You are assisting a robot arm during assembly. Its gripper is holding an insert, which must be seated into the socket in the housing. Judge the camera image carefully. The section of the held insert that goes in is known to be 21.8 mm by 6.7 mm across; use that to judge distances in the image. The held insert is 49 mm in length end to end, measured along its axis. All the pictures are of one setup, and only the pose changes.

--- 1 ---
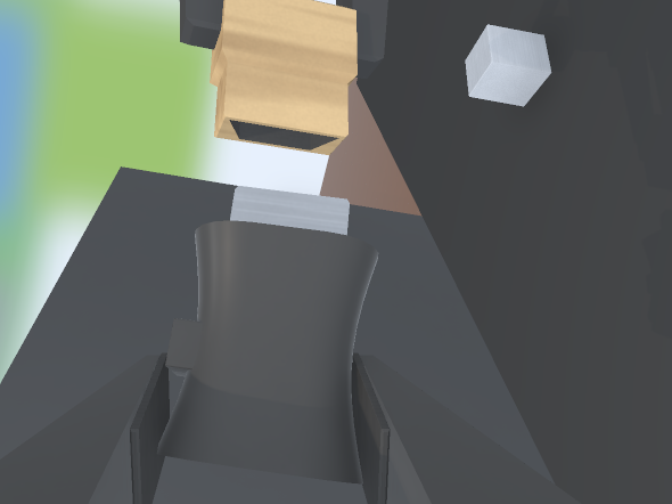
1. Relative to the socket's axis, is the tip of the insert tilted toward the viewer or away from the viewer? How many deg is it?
2° away

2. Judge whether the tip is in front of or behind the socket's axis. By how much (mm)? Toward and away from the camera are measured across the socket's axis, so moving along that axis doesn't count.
1.4 mm behind

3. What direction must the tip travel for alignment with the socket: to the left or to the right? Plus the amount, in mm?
2.6 mm left
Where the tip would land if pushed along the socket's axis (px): (292, 140)

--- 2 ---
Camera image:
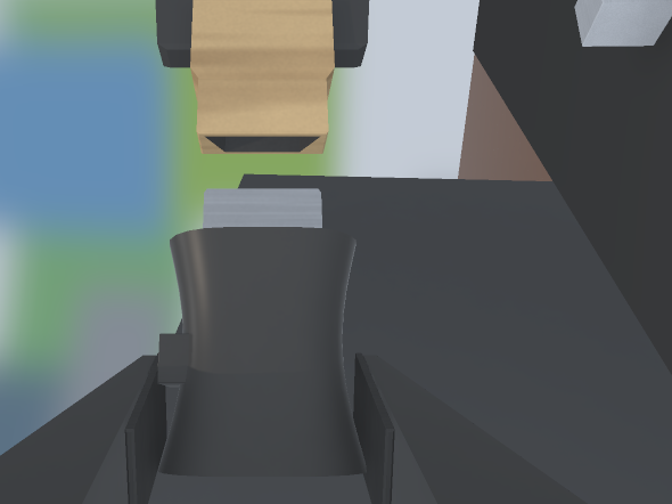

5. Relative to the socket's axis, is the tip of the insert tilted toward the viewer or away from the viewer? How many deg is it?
0°

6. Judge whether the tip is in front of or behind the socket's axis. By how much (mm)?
0.0 mm

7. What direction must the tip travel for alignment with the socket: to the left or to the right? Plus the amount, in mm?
0.0 mm
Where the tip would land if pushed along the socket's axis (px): (262, 144)
